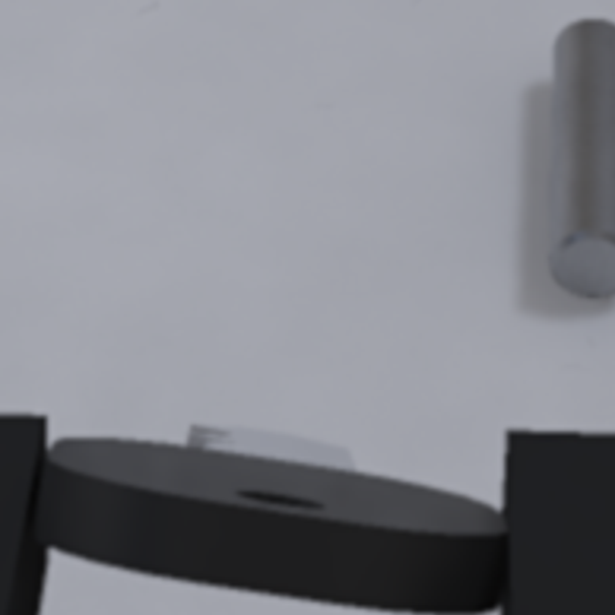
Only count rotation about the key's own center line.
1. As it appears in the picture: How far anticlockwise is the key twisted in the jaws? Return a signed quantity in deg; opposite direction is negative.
-7.2
